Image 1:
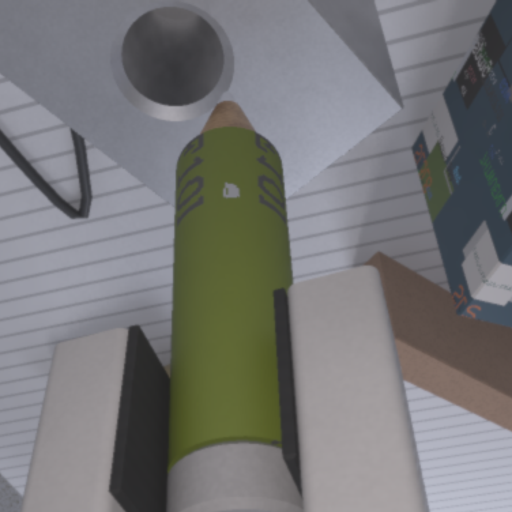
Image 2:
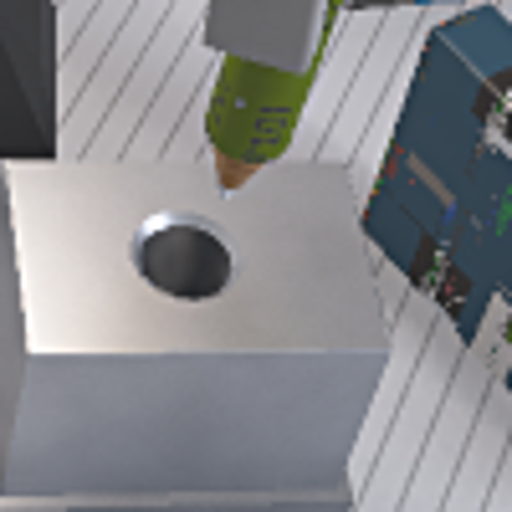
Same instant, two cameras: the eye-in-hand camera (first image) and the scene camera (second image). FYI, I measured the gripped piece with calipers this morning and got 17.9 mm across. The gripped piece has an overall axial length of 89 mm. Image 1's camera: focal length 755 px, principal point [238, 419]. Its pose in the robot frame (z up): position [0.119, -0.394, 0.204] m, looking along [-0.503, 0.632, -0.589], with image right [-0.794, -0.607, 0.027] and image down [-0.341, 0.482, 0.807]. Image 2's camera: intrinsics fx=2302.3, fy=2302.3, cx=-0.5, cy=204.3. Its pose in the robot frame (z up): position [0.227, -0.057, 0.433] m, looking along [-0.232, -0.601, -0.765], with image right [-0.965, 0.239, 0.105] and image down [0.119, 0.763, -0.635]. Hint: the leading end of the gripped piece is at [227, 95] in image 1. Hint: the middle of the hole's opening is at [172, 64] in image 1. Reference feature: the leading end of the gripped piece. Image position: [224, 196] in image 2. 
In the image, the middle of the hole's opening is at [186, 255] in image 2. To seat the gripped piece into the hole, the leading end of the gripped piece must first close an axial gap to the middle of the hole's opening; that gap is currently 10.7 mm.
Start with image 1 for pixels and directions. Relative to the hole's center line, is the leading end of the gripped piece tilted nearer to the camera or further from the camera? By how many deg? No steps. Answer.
nearer, 2.4 degrees
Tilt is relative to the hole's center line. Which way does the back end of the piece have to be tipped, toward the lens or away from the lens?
Toward the lens
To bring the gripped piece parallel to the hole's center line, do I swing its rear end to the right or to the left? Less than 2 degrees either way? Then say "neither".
neither
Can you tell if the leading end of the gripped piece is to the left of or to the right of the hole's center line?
right
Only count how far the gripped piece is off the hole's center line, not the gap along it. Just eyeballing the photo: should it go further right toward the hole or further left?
It should go further left.
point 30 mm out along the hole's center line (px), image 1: [168, 159]
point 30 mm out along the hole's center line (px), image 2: [211, 162]
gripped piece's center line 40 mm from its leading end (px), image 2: [268, 68]
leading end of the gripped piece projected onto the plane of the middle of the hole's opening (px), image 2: [215, 228]
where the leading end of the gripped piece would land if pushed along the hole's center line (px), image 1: [225, 64]
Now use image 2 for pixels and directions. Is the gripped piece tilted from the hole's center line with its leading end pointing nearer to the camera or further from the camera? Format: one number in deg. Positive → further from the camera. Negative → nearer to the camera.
+0.9
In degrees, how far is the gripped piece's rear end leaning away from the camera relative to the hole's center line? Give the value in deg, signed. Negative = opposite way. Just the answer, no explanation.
-0.9
